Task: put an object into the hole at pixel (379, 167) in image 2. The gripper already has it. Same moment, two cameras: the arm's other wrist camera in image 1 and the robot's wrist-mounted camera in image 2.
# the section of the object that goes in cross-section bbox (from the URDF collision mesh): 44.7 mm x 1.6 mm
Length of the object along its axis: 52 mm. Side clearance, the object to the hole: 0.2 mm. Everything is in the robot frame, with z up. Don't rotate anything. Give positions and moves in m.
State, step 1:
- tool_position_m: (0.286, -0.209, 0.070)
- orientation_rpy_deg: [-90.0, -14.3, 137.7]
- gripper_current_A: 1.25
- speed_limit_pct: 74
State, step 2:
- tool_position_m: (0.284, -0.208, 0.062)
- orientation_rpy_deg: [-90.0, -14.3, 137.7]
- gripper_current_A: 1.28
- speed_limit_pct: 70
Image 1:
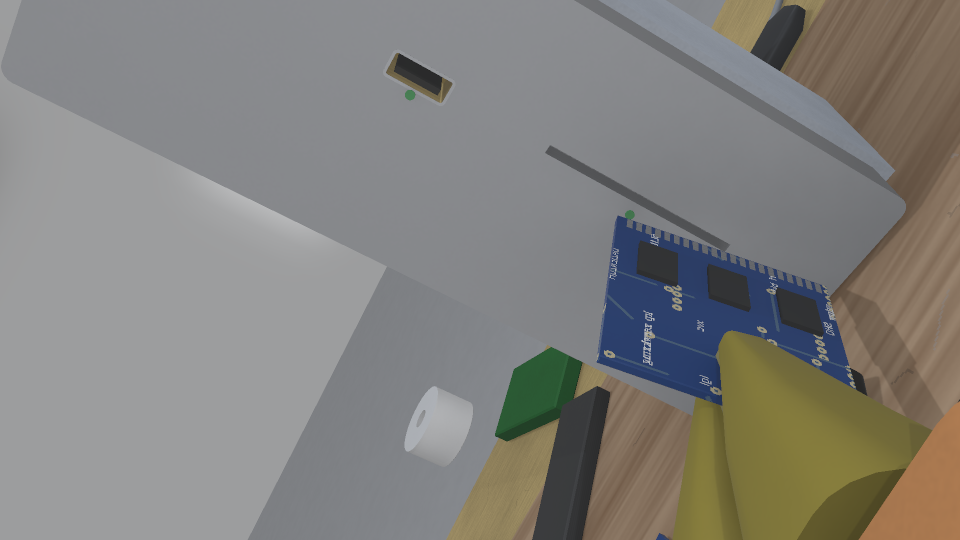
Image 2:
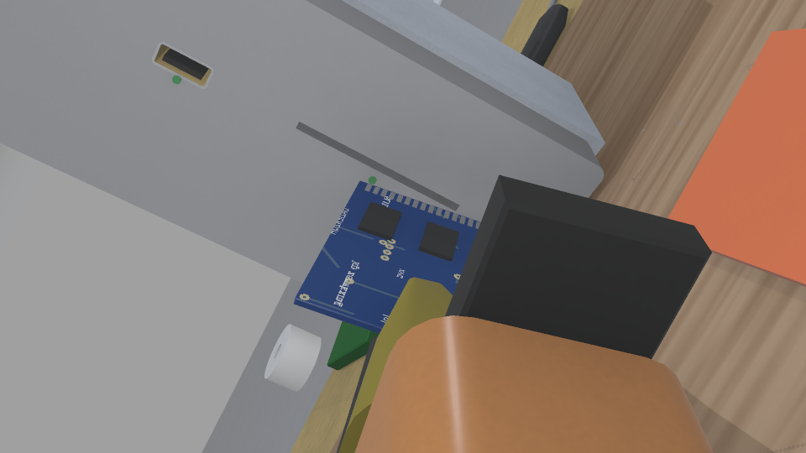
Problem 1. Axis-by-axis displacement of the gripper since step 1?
(-0.002, 0.001, -0.008)
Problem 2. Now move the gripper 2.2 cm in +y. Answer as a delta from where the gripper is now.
(0.000, 0.022, 0.000)
